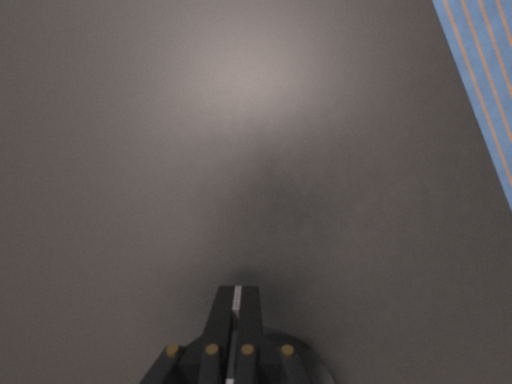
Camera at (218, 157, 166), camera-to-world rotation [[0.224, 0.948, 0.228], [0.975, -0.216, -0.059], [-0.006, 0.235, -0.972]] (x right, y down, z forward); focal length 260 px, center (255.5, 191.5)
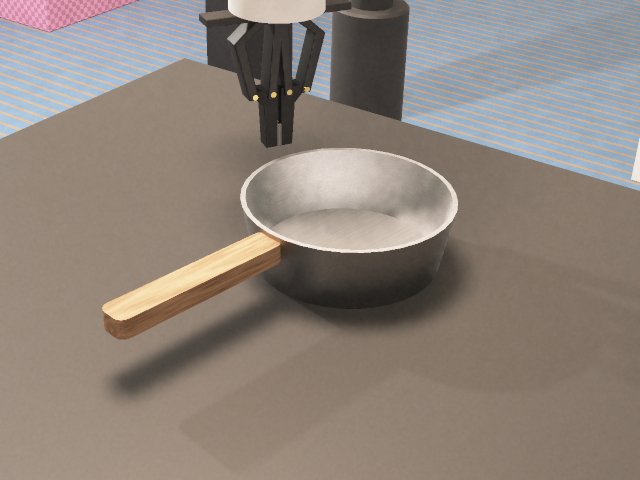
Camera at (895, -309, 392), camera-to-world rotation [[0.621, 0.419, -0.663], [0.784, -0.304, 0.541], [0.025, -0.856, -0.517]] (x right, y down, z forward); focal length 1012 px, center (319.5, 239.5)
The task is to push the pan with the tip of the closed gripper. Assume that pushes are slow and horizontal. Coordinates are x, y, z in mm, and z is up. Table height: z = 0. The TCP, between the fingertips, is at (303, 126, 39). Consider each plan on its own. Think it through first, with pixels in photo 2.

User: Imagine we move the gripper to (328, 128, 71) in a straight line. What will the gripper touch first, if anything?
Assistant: Path of the gripper's tip: (276, 142) to (297, 115)
Height above the table: 39 mm to 71 mm
Nothing is in the way.
Answer: Nothing

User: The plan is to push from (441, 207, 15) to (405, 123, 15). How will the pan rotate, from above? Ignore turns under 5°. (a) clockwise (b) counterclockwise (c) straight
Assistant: Center of mass: (338, 239)
Path: (468, 208) to (353, 221)
Looking along the push, its line passes 27 mm right of the center of mass.
Pushing on the right turns it counterclockwise.
Answer: b
